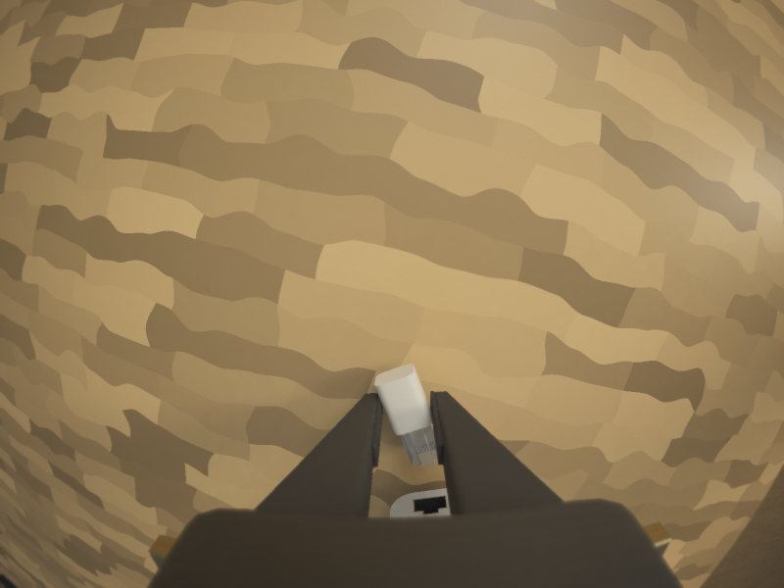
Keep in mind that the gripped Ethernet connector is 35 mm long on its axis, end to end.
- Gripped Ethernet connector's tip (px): (427, 457)
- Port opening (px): (430, 503)
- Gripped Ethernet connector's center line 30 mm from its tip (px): (399, 386)
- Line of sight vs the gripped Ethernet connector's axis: 59°
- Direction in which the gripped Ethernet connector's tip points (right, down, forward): [0.35, 0.93, 0.11]
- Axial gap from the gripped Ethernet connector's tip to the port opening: 17.8 mm
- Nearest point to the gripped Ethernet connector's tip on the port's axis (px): (424, 467)
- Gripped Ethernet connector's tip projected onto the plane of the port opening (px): (433, 493)
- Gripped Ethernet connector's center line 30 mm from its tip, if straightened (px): (416, 384)

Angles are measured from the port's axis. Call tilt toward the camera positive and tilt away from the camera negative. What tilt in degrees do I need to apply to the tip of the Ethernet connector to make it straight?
-3°

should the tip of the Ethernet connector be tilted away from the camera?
yes

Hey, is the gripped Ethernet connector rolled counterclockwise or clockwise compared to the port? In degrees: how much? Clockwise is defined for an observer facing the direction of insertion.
0°

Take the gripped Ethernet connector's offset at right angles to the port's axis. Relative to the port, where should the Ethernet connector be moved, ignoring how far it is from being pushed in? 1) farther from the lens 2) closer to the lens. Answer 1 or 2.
2

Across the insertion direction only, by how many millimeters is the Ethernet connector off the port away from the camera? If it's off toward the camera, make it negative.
+6.1 mm

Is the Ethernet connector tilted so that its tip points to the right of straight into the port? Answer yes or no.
yes
